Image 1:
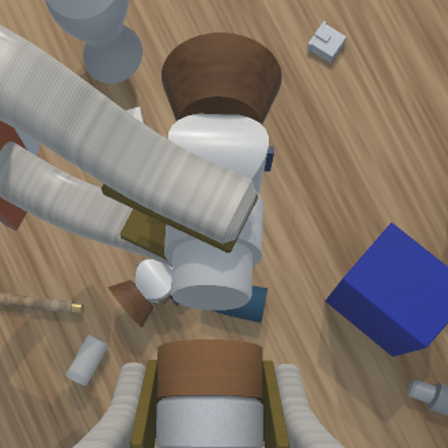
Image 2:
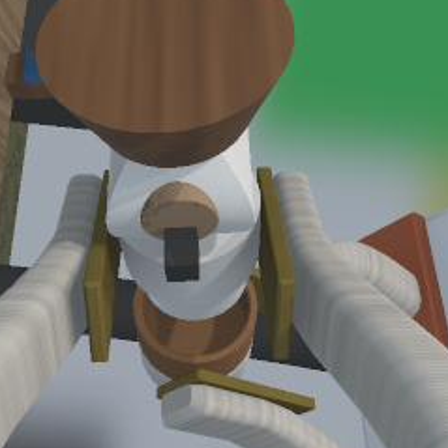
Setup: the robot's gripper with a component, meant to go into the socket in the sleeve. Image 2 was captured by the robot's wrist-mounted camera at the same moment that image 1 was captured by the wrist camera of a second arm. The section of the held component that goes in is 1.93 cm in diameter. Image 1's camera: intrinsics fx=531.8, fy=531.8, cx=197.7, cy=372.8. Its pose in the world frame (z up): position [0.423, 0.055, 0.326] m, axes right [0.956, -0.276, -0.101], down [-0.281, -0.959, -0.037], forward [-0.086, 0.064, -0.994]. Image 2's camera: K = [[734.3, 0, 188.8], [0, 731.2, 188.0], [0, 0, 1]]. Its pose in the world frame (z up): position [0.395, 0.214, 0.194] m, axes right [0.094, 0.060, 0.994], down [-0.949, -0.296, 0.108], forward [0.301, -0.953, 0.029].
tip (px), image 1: (210, 298)
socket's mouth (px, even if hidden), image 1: (210, 349)
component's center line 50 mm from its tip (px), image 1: (219, 112)
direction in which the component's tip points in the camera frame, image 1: [-0.05, 0.98, -0.19]
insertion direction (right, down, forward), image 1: [-0.01, 0.99, -0.13]
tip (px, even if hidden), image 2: (195, 274)
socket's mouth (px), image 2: (195, 303)
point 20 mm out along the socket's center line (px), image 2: (195, 255)
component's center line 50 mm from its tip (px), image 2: (171, 86)
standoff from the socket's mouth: 12 mm
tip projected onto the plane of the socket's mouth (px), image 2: (195, 303)
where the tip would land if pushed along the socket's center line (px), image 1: (210, 349)
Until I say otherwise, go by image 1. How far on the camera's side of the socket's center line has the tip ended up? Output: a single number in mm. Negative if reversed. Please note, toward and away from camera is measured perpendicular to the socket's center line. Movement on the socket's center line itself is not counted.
0
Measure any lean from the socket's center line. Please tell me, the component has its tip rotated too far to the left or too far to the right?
Too far to the left.
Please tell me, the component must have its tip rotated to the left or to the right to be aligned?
To the right.
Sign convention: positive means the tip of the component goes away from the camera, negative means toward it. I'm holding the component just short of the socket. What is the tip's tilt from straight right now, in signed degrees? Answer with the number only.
-4
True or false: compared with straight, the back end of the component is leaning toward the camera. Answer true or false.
false
